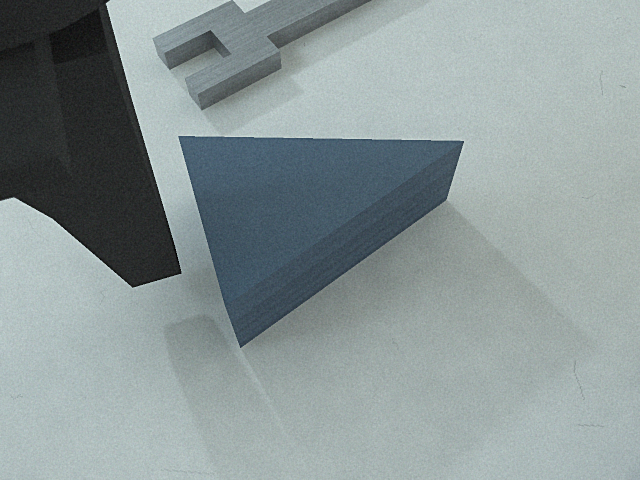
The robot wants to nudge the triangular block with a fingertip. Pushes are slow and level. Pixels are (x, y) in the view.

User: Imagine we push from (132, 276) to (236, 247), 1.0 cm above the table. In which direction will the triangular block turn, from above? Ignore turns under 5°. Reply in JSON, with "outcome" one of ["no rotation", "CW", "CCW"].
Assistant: {"outcome": "no rotation"}
